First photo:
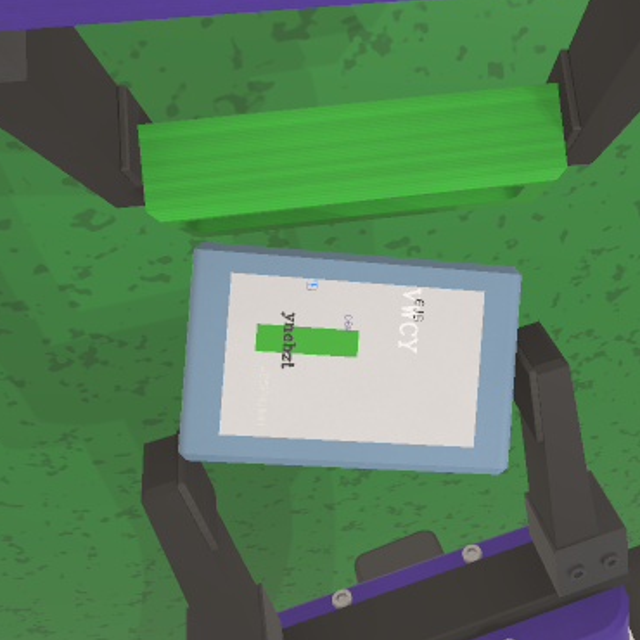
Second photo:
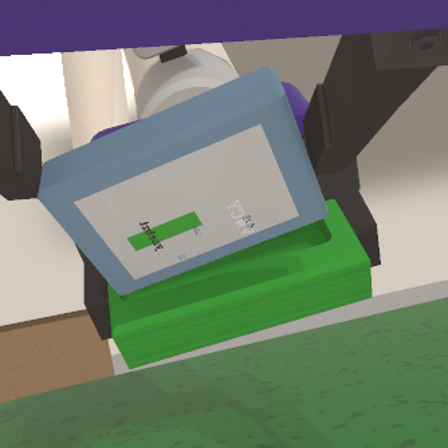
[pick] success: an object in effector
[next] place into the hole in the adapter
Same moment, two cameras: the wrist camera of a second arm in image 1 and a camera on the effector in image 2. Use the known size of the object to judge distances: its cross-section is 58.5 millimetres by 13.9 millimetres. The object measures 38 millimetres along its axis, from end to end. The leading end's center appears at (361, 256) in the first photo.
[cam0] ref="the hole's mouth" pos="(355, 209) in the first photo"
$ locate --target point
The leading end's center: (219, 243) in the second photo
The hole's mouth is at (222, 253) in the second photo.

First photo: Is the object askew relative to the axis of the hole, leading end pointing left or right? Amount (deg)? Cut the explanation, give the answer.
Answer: 11 degrees right
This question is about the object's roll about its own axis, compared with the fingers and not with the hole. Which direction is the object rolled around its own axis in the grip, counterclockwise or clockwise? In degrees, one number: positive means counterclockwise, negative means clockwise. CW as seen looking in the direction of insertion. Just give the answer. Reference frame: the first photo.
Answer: 1
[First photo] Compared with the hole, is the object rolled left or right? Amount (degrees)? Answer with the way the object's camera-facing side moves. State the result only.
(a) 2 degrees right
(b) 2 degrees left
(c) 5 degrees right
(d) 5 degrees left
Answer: c
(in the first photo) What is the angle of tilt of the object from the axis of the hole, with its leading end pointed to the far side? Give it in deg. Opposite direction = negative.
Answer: -2
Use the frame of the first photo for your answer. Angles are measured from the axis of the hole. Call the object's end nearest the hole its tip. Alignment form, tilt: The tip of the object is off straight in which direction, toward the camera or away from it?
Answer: The tip is off straight by 2° toward the camera.
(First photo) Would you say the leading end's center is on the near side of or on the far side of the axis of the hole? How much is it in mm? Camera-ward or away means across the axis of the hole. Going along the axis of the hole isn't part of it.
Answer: 4.8 mm to the far side
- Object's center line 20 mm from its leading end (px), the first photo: (353, 364)
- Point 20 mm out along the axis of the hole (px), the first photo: (368, 320)
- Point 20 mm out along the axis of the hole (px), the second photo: (206, 196)
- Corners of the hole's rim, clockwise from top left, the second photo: (116, 266), (317, 207), (334, 240), (120, 303)
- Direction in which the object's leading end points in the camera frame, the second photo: [0.36, 0.62, 0.70]
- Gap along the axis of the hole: 8.0 mm
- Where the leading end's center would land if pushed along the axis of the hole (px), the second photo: (225, 264)
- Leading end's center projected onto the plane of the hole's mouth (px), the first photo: (356, 213)
